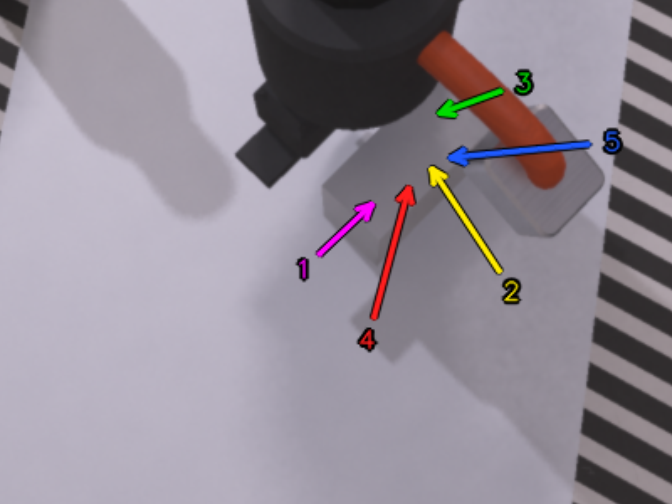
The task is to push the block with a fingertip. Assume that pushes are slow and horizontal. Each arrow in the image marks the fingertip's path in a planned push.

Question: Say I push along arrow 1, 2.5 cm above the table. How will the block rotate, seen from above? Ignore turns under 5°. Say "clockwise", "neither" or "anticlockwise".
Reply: neither
